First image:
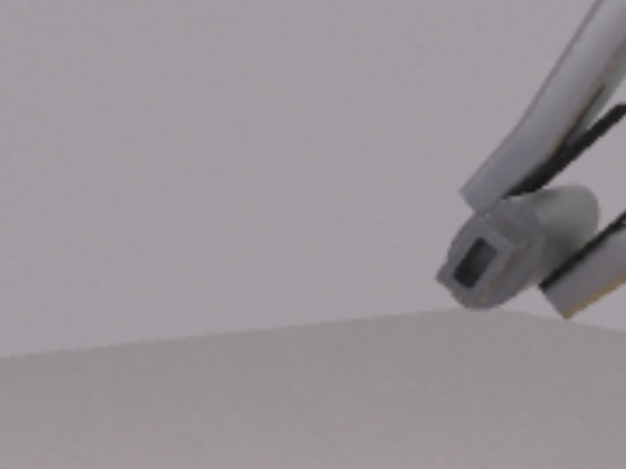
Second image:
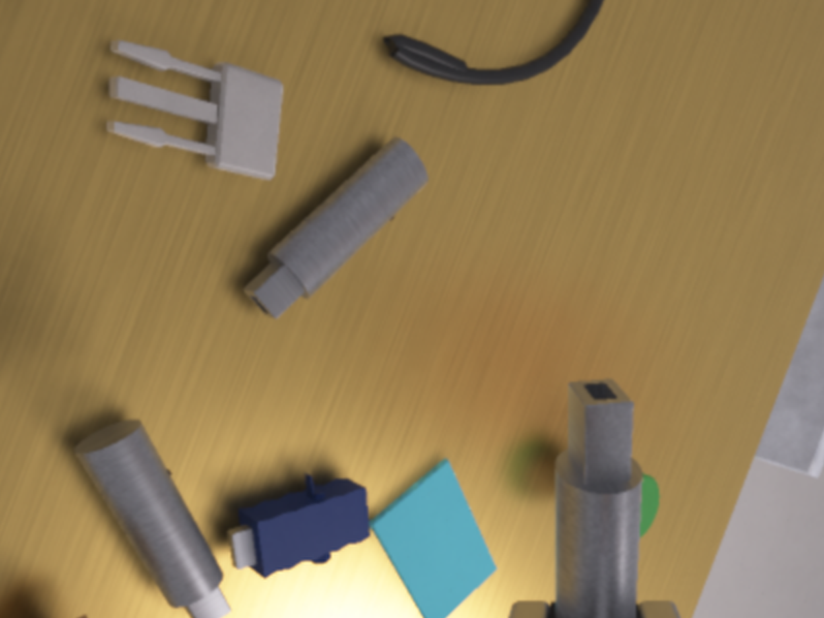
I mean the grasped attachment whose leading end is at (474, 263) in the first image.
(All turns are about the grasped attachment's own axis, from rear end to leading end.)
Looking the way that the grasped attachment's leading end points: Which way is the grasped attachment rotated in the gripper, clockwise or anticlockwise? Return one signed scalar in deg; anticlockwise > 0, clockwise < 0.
-13
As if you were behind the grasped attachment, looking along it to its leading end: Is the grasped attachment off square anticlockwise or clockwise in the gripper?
Clockwise
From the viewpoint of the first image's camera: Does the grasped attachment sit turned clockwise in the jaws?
No
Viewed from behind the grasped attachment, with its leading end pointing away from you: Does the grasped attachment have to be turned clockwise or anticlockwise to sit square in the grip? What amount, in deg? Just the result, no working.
13° anticlockwise
